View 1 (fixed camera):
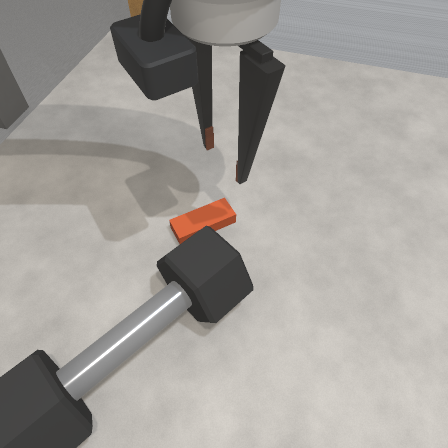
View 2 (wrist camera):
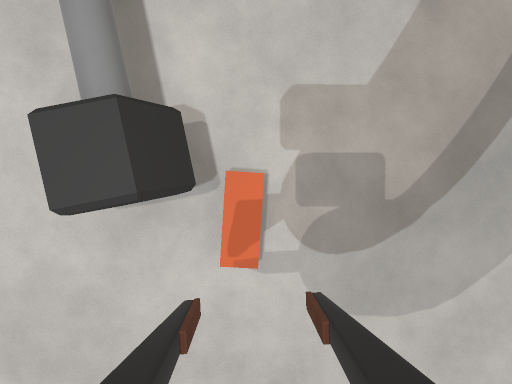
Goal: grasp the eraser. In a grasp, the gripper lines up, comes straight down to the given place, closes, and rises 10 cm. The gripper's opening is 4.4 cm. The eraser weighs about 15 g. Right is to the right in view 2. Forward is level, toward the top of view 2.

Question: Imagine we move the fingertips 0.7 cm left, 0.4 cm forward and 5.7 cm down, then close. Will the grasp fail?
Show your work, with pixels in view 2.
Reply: Open fingertips: (206, 256) and (274, 252)
Their height above the table: 0.7 cm
Way in: clear.
The fingers overlap it by 0.6 cm from their tips.
Width at the pads: 2.4 cm
Once gripped, the pads press on it about 5° from head-on.
Weight: about 15 g
Center of mass: (242, 218), 2.3 cm horizontally from the middle of where it's gripped
The pads can hold that.
Answer: No.

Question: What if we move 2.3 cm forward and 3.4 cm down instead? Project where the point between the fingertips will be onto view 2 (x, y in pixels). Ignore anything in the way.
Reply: (252, 233)

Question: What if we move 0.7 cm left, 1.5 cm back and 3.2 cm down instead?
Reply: (239, 303)

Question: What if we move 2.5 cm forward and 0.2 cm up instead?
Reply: (253, 245)

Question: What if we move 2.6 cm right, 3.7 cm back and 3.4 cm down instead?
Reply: (299, 339)
